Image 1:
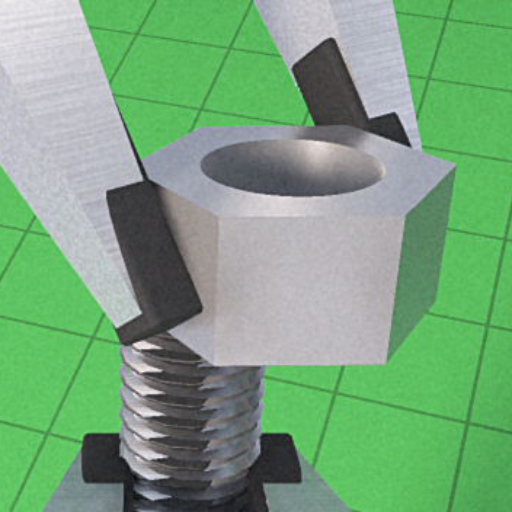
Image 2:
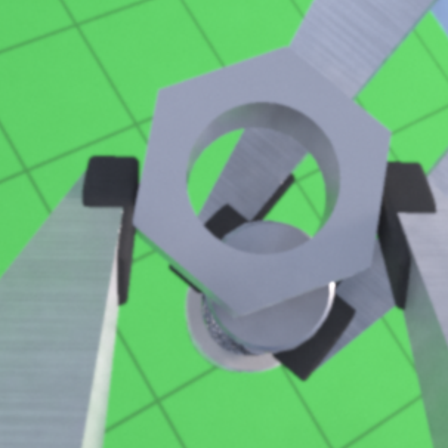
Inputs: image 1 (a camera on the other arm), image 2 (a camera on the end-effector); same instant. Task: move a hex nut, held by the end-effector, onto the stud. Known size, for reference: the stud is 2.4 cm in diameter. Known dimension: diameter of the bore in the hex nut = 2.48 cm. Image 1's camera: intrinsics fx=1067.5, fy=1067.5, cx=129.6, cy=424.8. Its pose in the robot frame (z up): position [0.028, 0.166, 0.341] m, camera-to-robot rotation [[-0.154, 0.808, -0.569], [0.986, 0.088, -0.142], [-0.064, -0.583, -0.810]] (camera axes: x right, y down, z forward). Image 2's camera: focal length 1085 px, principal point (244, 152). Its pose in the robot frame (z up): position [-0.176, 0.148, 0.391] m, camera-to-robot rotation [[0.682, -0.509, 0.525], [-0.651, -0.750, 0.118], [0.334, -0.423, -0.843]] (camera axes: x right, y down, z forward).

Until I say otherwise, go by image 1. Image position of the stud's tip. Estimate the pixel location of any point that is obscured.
(195, 284)
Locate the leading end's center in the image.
(281, 304)
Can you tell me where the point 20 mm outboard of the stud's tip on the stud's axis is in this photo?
(199, 157)
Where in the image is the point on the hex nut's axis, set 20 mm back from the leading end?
(291, 168)
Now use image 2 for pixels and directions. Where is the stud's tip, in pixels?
(269, 284)
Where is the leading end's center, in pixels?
(256, 195)
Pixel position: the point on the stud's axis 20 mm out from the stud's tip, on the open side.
(278, 275)
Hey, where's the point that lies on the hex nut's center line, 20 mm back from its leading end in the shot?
(263, 177)
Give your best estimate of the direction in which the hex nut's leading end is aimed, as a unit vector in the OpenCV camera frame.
[-0.05, 0.18, 0.98]
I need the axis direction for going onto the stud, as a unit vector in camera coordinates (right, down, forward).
[-0.05, 0.19, 0.98]
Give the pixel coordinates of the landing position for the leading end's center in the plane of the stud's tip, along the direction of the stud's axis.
(255, 196)
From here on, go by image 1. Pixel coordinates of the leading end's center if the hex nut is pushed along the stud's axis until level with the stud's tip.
(281, 314)
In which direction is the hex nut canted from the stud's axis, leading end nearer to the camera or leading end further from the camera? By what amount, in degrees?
Nearer, 1°
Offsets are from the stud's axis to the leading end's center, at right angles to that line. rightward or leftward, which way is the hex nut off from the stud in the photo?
rightward
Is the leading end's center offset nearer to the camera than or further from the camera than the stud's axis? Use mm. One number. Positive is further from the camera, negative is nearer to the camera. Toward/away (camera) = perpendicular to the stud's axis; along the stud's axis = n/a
-9.2
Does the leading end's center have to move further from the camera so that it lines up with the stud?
Yes
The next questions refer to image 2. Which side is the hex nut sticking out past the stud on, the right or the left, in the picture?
left
